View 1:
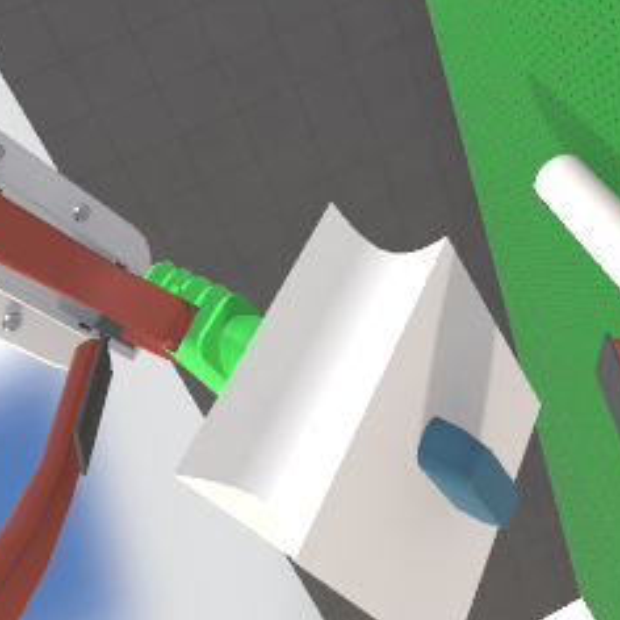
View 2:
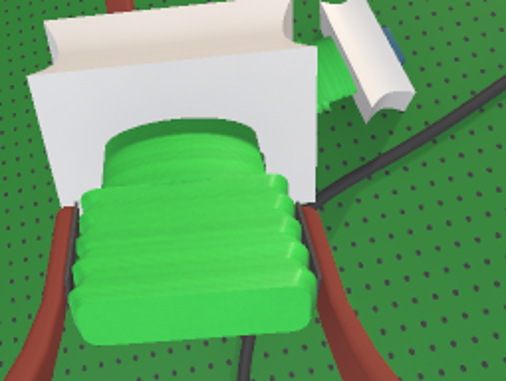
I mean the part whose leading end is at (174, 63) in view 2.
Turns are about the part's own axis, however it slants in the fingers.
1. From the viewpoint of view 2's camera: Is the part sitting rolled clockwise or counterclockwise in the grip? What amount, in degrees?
7.0 deg counterclockwise
